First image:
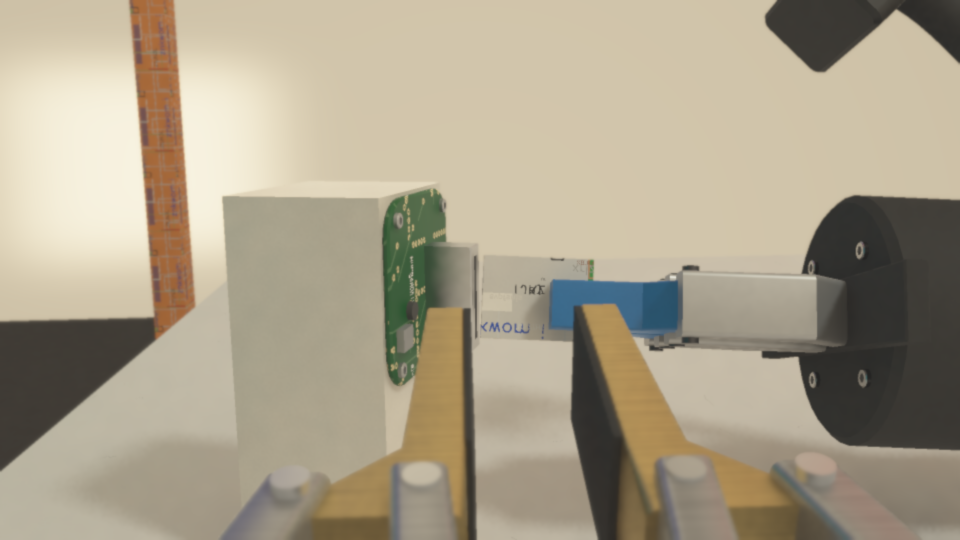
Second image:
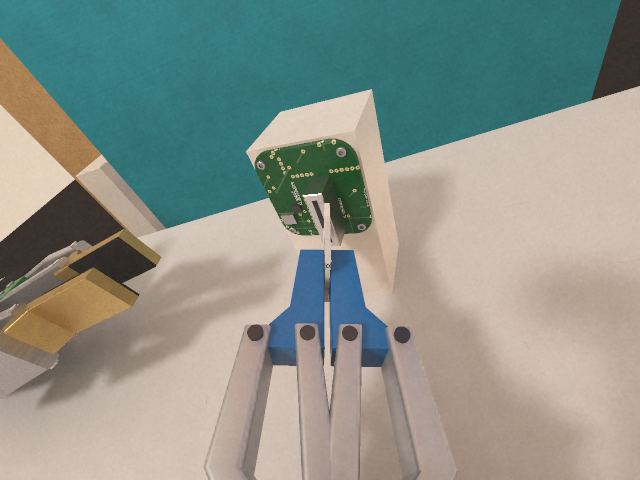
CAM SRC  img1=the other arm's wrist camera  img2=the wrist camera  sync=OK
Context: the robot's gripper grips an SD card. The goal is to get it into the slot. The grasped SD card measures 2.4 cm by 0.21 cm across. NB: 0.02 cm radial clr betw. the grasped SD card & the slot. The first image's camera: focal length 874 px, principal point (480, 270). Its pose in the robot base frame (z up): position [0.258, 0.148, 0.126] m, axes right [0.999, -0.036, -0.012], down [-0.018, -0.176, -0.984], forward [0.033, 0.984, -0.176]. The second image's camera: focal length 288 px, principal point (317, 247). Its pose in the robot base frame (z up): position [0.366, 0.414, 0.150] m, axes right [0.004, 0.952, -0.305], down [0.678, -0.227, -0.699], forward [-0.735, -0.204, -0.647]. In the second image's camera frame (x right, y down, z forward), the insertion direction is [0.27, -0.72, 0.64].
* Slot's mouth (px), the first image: (475, 297)
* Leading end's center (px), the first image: (481, 296)
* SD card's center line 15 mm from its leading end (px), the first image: (533, 298)
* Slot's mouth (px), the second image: (322, 222)
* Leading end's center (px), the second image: (326, 224)
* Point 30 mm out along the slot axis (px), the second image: (302, 275)
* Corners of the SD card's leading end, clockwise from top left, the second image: (324, 202), (329, 202), (327, 243), (323, 243)
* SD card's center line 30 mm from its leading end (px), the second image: (326, 279)
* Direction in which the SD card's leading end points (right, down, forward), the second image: [0.01, -0.72, 0.69]
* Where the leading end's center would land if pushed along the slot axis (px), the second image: (326, 222)
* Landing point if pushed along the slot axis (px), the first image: (477, 296)
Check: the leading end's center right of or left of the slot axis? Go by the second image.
Right
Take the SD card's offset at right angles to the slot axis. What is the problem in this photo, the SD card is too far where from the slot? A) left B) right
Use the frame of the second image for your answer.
B
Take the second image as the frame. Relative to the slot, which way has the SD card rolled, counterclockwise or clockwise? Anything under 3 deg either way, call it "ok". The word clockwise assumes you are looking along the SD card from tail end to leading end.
Clockwise
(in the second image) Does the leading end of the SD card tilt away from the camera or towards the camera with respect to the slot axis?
Away
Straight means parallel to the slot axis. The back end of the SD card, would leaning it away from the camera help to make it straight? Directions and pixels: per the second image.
Yes
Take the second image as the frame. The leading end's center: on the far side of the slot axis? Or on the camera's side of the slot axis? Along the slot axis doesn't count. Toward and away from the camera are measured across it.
Camera's side
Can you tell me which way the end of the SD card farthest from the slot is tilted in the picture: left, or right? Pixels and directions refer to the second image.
Right
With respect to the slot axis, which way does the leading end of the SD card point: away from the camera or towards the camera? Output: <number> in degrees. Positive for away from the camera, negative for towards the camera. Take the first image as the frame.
-15.2
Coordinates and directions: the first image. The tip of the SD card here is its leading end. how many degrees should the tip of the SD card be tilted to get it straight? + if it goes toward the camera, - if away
-15.2°
